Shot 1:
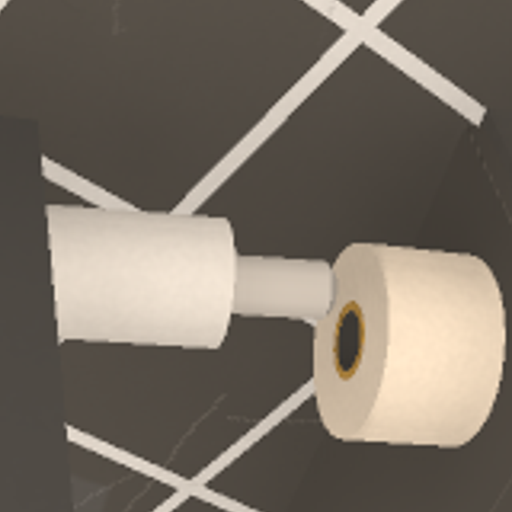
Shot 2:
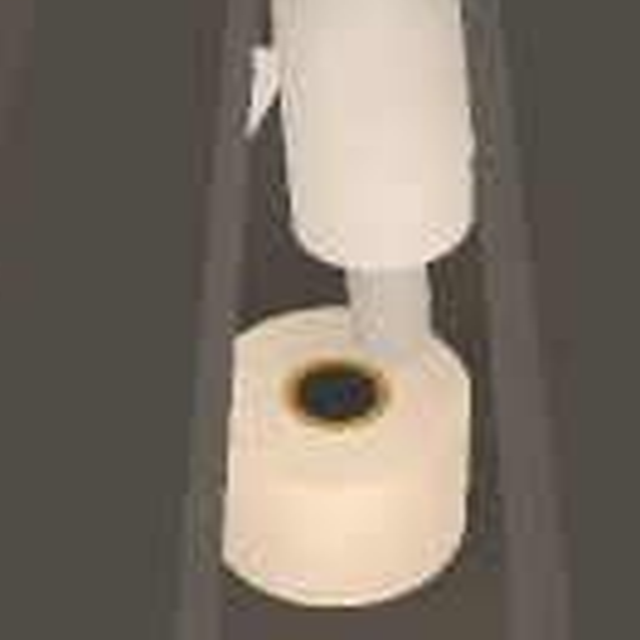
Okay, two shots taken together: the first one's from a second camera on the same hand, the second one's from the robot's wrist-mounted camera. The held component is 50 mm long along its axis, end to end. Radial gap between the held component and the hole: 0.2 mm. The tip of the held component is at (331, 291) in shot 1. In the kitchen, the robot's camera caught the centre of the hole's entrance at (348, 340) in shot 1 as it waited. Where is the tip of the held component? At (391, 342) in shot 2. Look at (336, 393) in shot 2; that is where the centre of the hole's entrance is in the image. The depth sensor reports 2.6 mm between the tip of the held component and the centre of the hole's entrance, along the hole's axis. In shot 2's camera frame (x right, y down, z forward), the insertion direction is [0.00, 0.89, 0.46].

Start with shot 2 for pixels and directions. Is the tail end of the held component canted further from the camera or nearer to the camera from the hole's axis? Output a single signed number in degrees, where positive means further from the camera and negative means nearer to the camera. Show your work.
If it were straight, the held component would be seen about 49° from end-on
It's seen about 51° from end-on
Its tail end leans 51 - 49 = 2° further from the camera, so its tip points nearer to the camera
Answer: 2
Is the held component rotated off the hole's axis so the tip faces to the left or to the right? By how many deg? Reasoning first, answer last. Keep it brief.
Tip at (391, 342)
20 mm back along its center line: (375, 104)
If it were straight, that would be at (395, 109)
The difference has a component of 20.5 px to the left
At about 15.43 px/mm, that's 20.5 / 15.43 = 1.3 mm
Its tail end leans asin(1.3 / 20) = 4° that way, so its tip points to the right
Answer: Right, 4 degrees
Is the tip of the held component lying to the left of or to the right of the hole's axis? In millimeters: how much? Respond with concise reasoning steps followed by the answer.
Tip at (391, 342), hole at (336, 393)
Gap along the axis ≈ 2.6 mm
Pushed straight in, it lands at (391, 370)
Its miss has a component of 54.4 px to the right
Scale that way ≈ 14.23 px/mm
Offset = 54.4 / 14.23 = 3.8 mm
Answer: Right, 3.8 mm
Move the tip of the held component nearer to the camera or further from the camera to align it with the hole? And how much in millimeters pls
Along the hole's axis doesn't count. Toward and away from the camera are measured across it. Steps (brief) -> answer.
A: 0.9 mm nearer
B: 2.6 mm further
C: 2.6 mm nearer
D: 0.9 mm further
Shot 2: tip at (391, 342), hole at (336, 393)
Shot 1: tip at (331, 291), hole at (348, 340)
Let g be the gap along the axis, d the offset away from shot 2's camera, and s the offset to the right in shot 2
s ≈ 3.8 mm
In shot 2 it looks 3.6 mm out along the axis: 0.74 g + 0.67 d - 0.01 s = 3.6
In shot 1 it looks -4.5 mm across the axis (down is positive): -0.69 d - 0.72 s = -4.5
Solving: g = 2.6 mm, d = 2.6 mm
Answer: C
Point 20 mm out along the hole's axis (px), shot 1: (148, 322)
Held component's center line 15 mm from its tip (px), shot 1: (177, 280)
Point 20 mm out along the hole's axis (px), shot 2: (336, 164)
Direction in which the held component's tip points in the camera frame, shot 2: [0.07, 0.90, 0.44]
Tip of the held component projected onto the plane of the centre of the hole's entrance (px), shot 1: (356, 293)
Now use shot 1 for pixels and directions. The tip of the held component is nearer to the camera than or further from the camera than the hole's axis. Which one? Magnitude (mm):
Nearer, 0.7 mm
